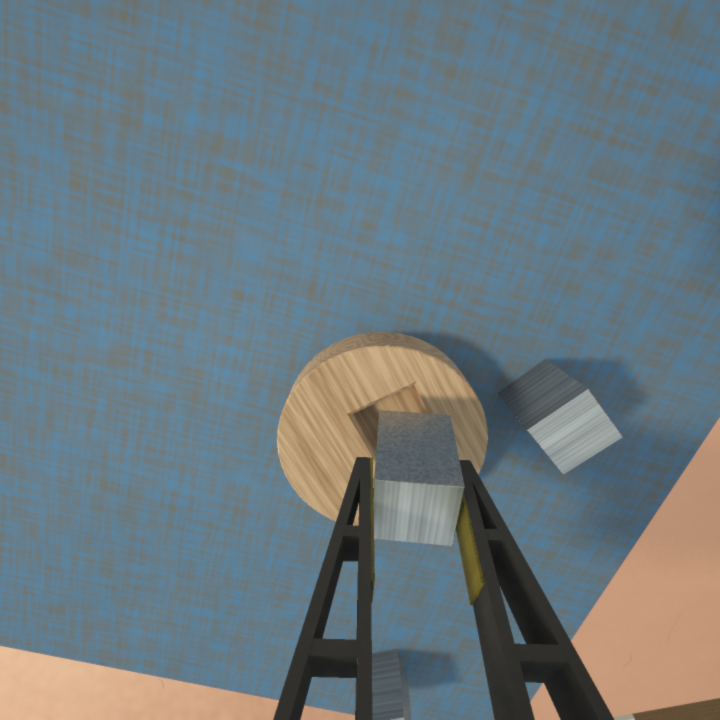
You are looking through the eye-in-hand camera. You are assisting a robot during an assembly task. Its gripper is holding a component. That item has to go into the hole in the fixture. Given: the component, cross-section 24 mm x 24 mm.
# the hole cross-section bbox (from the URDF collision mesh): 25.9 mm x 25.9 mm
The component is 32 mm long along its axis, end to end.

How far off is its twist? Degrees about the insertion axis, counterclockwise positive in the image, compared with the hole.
-29
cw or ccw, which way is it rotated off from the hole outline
cw
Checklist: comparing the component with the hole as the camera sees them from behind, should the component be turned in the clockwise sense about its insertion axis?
No
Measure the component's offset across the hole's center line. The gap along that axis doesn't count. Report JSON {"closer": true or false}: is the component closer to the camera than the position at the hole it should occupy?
{"closer": true}
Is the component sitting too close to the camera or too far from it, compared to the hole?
Too close
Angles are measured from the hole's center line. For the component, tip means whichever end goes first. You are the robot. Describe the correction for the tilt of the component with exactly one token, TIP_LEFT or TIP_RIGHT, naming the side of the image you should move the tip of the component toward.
TIP_LEFT
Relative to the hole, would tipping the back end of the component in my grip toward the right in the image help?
Yes
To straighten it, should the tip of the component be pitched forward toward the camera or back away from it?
The tip should be pitched back away from the camera.
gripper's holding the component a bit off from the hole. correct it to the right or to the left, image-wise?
to the left
